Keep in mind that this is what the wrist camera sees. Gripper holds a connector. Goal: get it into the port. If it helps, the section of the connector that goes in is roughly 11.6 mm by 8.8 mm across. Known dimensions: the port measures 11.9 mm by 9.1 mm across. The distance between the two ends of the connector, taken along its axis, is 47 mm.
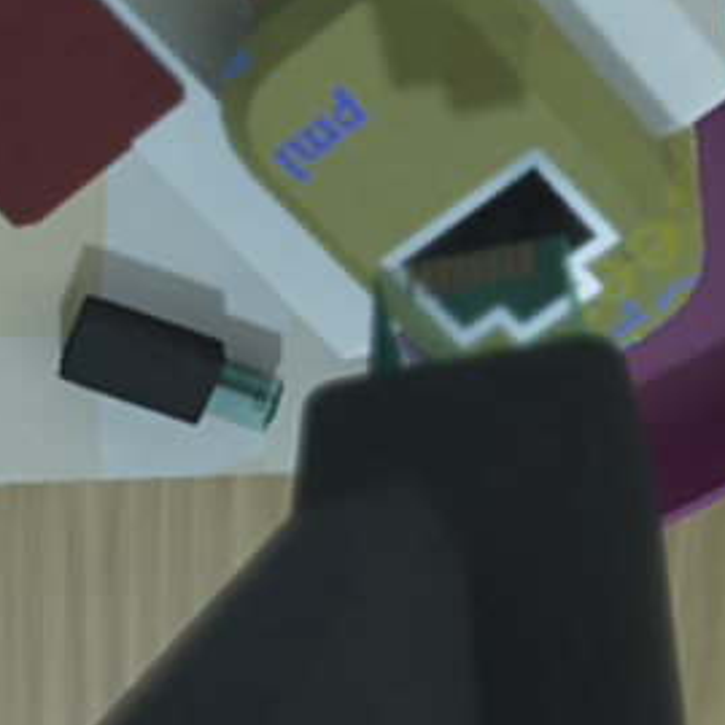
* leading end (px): (481, 295)
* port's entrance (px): (498, 249)
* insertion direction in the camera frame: [0.05, -0.48, 0.87]
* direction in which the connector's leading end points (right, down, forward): [0.00, -0.54, 0.84]
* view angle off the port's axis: 29°
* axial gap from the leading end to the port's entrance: 13.4 mm
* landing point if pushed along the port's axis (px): (491, 192)

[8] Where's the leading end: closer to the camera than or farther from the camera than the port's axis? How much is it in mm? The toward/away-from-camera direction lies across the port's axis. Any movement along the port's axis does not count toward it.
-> closer, 4.2 mm

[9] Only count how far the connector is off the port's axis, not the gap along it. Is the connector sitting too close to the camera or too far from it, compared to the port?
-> Too close

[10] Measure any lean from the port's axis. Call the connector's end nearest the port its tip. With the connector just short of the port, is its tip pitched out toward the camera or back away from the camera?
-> Out toward the camera

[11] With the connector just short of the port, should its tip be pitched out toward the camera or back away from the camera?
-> Back away from the camera

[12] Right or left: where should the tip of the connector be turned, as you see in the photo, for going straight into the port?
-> right

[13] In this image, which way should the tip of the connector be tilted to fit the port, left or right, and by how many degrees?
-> Right, 3 degrees

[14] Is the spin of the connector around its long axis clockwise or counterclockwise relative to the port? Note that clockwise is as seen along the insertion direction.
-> clockwise

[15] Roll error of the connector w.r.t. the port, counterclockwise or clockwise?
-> clockwise
